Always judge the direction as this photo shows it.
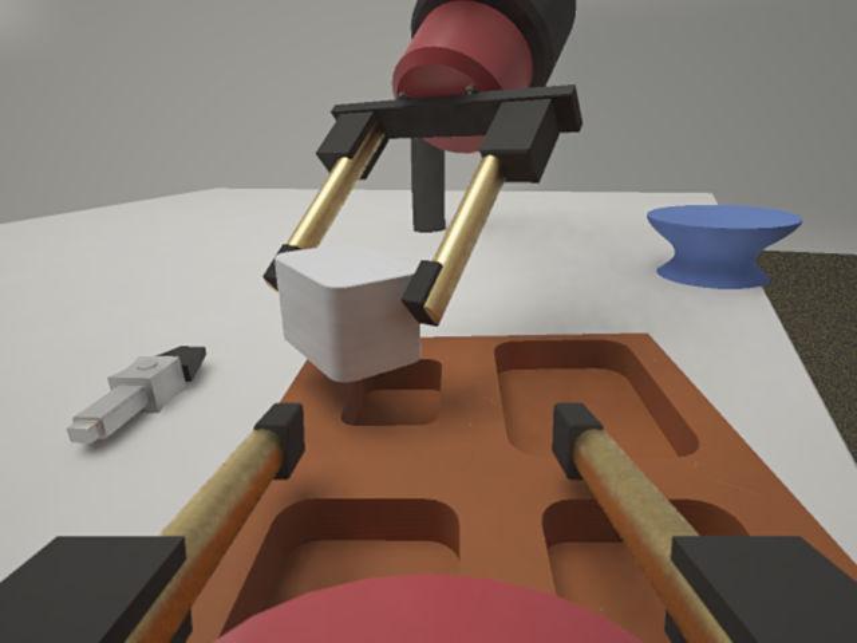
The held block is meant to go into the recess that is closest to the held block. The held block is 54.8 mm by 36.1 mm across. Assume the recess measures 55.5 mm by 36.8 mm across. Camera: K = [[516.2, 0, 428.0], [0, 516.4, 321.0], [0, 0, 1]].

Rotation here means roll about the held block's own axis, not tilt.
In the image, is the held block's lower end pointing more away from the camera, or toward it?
Away

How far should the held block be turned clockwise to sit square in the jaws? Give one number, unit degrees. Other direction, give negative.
-21.1

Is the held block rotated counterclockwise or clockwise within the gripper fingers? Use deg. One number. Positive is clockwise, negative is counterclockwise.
21.1
